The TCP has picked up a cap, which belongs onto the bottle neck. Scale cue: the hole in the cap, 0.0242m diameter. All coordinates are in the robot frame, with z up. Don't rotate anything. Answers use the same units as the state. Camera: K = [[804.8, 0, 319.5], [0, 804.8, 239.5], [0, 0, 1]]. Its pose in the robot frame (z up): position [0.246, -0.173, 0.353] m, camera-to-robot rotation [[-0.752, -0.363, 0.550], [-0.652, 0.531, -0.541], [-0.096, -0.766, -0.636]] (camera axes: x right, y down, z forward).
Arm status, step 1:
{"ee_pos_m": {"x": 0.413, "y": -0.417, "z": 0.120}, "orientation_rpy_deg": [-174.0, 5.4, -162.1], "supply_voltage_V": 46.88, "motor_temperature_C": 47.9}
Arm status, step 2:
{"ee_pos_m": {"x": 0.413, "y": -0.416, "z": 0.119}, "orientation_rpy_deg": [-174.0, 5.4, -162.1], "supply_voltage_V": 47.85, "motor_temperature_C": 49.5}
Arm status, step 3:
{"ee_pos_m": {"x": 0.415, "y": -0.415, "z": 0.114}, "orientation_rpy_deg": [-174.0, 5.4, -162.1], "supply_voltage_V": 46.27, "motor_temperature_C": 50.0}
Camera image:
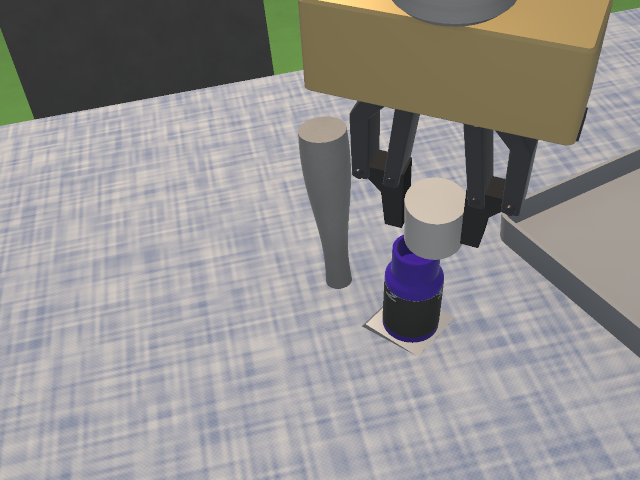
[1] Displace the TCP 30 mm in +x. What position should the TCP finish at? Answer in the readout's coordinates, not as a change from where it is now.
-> {"x": 0.445, "y": -0.415, "z": 0.114}
